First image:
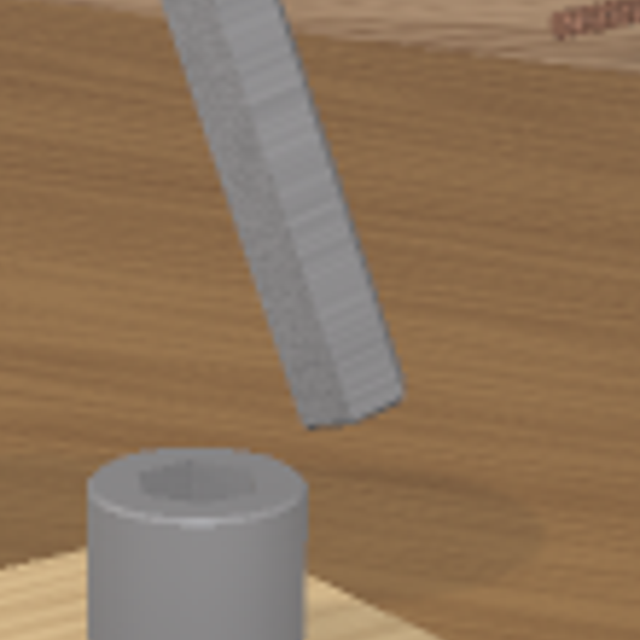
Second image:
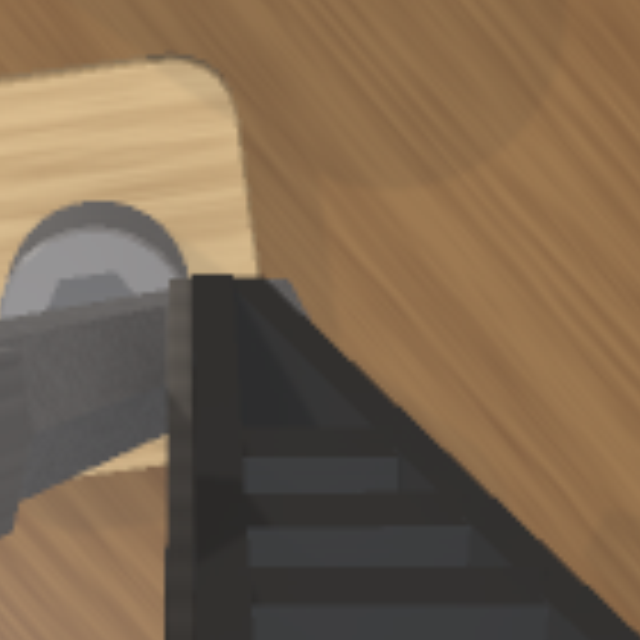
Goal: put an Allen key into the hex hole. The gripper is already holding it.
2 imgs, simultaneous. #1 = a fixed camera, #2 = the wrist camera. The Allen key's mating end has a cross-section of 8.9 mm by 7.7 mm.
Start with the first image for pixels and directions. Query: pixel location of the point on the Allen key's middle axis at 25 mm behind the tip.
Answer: (251, 91)
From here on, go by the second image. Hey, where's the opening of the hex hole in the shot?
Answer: (94, 324)
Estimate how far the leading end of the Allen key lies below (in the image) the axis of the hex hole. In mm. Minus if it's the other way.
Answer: -1
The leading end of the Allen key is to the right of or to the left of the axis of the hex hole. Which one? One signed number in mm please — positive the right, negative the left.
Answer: 13
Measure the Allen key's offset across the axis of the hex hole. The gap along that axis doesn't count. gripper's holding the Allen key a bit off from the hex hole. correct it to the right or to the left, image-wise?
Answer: to the left
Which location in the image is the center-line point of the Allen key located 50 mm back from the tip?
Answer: (73, 385)
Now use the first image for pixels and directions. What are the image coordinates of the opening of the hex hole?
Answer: (197, 482)
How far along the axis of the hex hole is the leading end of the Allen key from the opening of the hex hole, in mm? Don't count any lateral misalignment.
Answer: 3 mm
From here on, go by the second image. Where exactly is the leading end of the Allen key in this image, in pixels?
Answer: (261, 327)
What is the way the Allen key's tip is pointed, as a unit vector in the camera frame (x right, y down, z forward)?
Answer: [0.26, 0.10, 0.96]
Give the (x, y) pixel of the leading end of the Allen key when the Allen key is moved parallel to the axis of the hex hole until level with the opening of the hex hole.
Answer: (259, 316)
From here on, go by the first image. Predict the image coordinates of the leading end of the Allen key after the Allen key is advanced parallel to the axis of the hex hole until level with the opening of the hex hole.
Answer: (355, 451)
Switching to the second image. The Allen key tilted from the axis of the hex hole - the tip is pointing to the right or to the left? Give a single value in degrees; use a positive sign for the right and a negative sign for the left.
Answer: 15
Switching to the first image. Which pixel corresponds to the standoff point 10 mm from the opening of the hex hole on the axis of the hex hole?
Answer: (198, 350)
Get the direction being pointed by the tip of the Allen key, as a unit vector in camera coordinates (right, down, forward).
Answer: [0.27, 0.92, 0.29]
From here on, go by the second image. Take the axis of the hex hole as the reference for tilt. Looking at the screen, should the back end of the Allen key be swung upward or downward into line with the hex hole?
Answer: downward
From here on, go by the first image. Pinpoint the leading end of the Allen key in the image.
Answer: (355, 408)
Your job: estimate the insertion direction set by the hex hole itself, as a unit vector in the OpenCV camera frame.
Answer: [-0.04, 0.95, 0.31]
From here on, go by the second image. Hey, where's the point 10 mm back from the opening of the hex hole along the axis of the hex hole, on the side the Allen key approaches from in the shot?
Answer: (91, 357)
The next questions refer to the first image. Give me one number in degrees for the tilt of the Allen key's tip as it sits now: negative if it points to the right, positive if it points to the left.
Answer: -18°
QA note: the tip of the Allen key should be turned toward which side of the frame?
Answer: Left
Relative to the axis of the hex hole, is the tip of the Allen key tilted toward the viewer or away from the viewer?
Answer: toward
